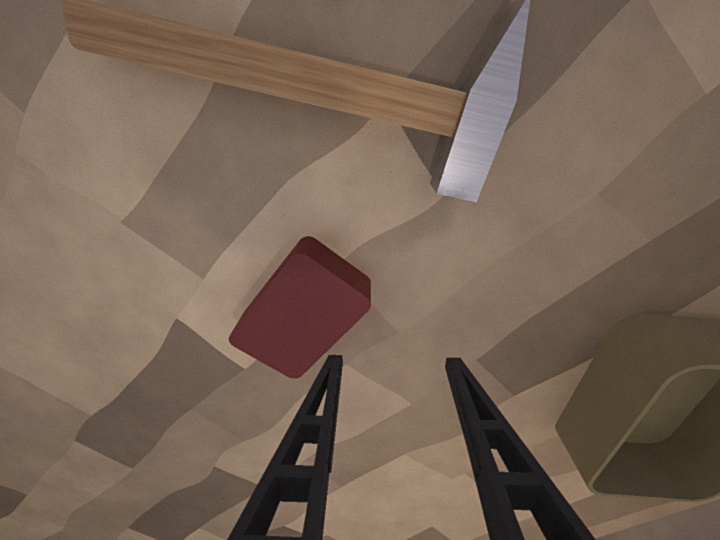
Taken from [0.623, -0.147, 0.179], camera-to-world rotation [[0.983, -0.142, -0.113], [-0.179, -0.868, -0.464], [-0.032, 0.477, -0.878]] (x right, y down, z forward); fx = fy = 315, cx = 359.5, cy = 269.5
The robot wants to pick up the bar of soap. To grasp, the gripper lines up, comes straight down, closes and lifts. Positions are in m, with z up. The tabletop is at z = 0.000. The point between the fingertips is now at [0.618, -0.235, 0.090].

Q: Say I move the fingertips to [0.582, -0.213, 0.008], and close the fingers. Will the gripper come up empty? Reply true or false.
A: true

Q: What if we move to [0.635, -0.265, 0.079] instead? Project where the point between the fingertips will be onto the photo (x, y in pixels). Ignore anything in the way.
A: [438, 387]

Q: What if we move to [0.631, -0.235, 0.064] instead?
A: [419, 314]
